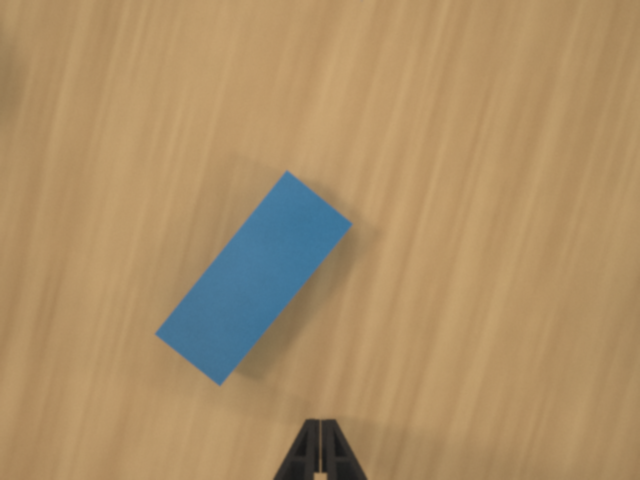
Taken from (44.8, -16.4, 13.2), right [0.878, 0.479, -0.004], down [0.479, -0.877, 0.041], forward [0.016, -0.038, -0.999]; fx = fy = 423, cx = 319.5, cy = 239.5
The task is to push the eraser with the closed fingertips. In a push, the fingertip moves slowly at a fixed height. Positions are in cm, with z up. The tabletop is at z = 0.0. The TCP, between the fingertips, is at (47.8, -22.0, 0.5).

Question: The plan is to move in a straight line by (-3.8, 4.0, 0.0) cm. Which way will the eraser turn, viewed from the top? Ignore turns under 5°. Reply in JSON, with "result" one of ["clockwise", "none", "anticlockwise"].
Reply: {"result": "anticlockwise"}

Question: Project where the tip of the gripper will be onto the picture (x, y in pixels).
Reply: (274, 258)

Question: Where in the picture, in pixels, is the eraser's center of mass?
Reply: (256, 276)

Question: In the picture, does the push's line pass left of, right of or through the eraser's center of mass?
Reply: Right of it
